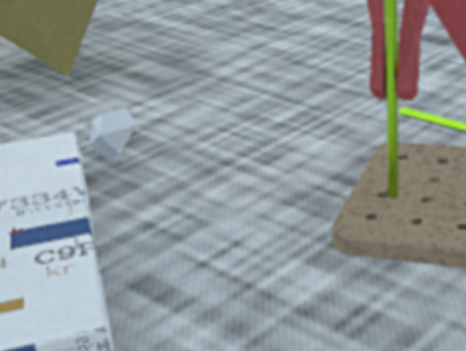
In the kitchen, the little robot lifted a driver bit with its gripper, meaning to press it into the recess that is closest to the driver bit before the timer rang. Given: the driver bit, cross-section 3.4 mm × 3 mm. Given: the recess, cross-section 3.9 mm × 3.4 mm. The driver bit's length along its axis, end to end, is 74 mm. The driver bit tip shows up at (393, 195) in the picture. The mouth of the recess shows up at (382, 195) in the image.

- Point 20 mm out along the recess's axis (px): (380, 135)
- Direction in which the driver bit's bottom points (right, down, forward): [0.00, 0.73, 0.69]
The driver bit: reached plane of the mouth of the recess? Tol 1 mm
Yes
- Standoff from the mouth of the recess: 0 mm
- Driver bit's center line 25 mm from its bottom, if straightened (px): (391, 120)
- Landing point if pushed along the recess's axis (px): (393, 197)
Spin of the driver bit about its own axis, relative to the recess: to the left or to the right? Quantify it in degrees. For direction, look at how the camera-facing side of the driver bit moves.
Can't tell exactly from this view: probably between 58 deg left and 24 deg right. A closer look or another angle would help.
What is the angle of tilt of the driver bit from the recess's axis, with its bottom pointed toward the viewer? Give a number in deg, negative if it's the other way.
-12
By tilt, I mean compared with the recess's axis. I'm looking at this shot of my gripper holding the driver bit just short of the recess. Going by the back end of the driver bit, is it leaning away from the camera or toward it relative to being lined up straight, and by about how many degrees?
Toward the camera, 12°
